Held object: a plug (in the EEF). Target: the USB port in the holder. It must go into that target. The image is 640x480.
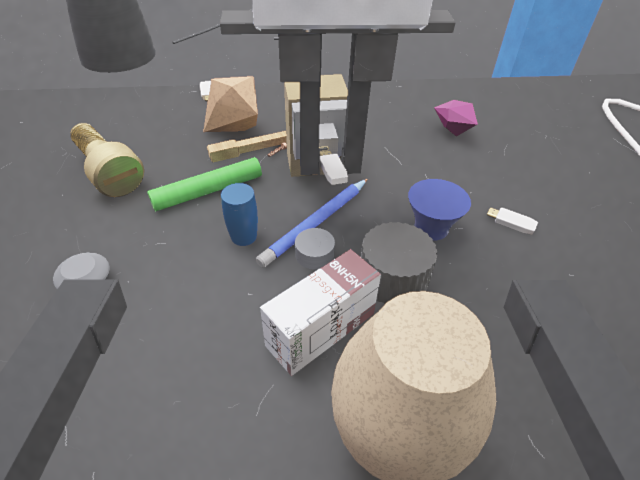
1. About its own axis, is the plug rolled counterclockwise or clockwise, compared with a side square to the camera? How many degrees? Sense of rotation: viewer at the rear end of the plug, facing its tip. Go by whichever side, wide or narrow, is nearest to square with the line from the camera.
Clockwise, 24 degrees
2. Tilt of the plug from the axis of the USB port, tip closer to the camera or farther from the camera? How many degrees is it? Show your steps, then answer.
If it were straight, the plug would be seen about 37° from end-on
It's seen about 36° from end-on
Its rear end leans 37 - 36 = 1° closer to the camera, so its tip points farther from the camera
Answer: Farther, 1 degree
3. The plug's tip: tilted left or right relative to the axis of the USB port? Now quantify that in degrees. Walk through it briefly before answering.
Tip at [325, 152]
30 mm back along its center line: [337, 176]
If it were straight, that would be at [332, 179]
The difference has a component of 5.8 px right
At about 1.53 px/mm, that's 5.8 / 1.53 = 3.8 mm
Its rear end leans asin(3.8 / 30) = 7° that way, so its tip points left
Answer: Left, 7 degrees
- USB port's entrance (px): [322, 149]
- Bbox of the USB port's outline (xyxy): [316, 147, 328, 151]
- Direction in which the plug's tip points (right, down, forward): [-0.26, -0.66, 0.70]
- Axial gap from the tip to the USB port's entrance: 2.6 mm
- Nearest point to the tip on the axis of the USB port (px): [322, 151]
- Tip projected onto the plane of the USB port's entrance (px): [324, 150]
